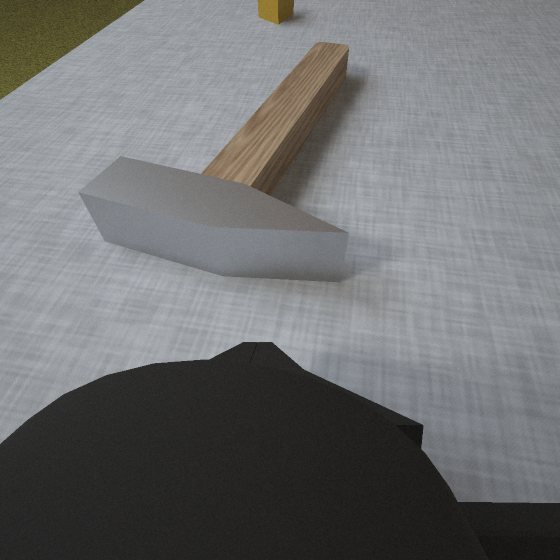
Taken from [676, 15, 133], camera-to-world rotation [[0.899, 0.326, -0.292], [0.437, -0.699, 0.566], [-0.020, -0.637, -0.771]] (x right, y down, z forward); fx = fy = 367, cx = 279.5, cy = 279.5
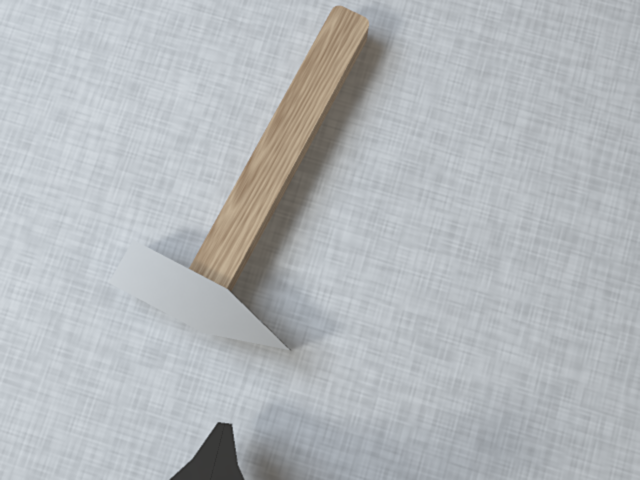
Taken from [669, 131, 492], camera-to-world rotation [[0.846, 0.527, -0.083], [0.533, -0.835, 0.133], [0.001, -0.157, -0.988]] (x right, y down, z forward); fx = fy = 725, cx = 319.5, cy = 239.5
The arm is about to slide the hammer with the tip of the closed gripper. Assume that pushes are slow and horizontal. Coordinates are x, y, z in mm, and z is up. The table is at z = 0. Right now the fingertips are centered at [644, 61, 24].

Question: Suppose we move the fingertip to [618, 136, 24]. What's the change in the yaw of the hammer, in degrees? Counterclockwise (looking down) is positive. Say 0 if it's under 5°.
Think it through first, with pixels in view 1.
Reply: The push goes from [258, 361] to [284, 206].
In view 1, it goes mostly up.
The center of mass is at [209, 206]. Projected to the push's height, it's at [206, 192].
The push's line passes right of the center of mass.
Pushing up, right of the center of mass, turns it counterclockwise.
Answer: 20
